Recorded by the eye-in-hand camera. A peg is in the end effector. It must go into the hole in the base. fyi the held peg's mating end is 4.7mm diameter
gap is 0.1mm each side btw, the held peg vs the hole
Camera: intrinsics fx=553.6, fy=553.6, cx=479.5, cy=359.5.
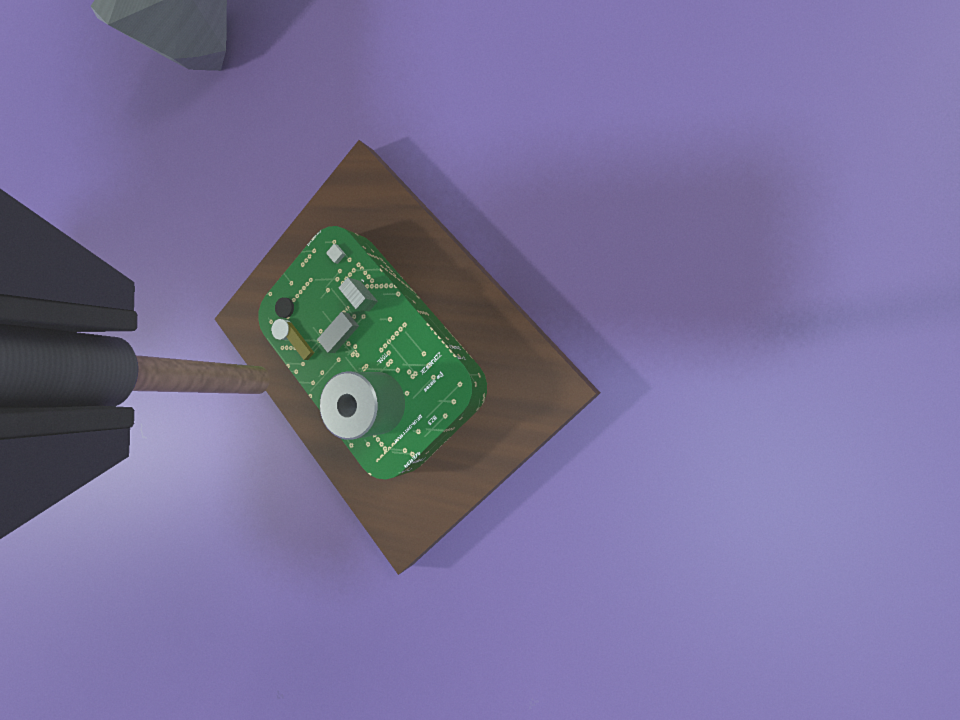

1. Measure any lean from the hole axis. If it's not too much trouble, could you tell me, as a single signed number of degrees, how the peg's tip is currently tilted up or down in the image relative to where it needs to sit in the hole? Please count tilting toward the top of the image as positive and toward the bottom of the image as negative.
-2.6°
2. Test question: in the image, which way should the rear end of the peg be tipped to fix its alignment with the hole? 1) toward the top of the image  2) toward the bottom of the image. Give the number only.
2
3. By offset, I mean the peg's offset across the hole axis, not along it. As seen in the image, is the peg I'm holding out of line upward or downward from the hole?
upward
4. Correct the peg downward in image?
Yes
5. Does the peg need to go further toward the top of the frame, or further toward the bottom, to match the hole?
Further toward the bottom
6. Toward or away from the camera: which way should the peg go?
Toward the camera
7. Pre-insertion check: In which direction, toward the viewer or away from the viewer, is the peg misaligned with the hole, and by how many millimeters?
Away from the viewer, 1.4 mm
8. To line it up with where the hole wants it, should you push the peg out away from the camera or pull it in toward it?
Pull in
